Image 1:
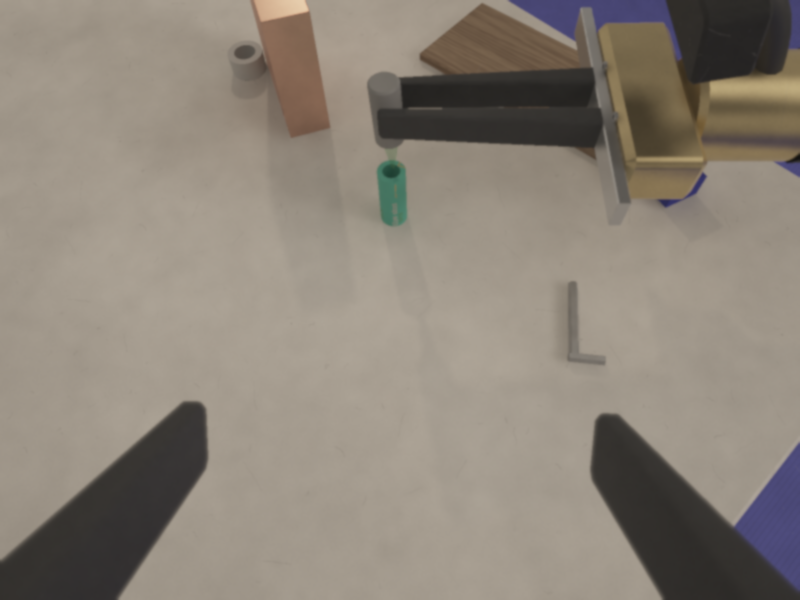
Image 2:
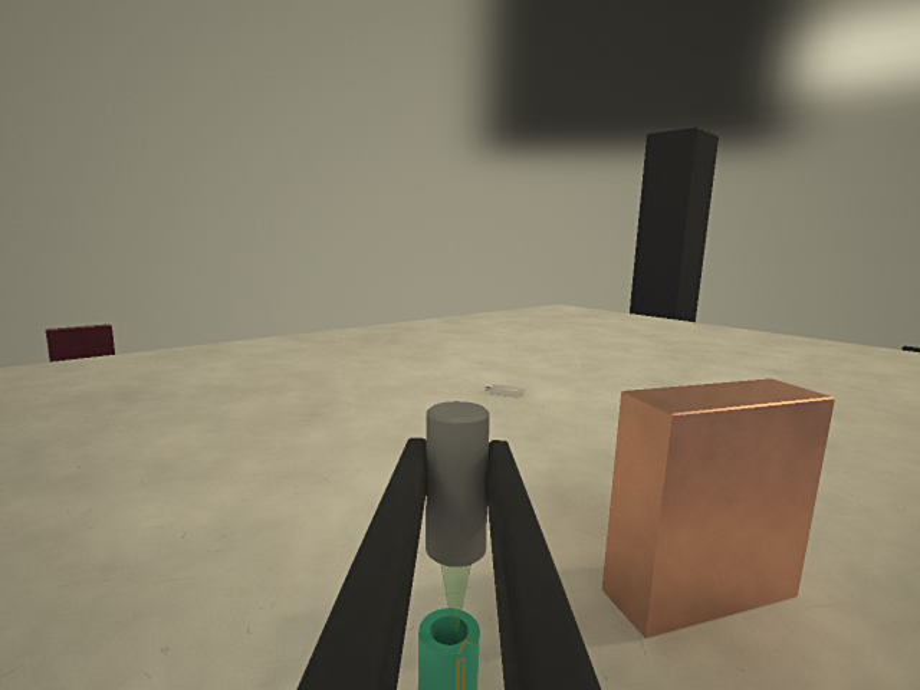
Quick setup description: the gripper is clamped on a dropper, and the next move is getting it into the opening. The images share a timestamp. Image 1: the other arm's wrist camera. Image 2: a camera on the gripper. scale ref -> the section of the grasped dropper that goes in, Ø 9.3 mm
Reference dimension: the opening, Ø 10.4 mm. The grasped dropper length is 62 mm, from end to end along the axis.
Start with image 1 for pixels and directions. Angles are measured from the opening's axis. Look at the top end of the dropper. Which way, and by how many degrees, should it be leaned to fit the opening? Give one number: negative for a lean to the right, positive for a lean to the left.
-2.3°
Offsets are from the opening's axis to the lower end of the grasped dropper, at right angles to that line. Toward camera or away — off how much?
1.4 mm away from the camera.
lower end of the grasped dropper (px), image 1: [393, 167]
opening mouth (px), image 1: [391, 171]
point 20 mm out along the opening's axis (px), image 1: [389, 146]
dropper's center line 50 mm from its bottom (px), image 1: [385, 100]
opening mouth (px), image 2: [449, 630]
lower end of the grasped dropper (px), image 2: [454, 629]
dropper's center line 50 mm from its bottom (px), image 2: [457, 453]
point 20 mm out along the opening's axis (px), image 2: [451, 565]
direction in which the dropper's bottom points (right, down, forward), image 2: [-0.01, 0.99, 0.17]
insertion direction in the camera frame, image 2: [-0.03, 0.98, 0.21]
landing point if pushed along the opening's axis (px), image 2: [454, 633]
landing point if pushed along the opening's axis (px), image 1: [393, 169]
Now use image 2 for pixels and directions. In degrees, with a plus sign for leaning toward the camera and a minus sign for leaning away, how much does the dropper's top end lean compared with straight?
-2.2°
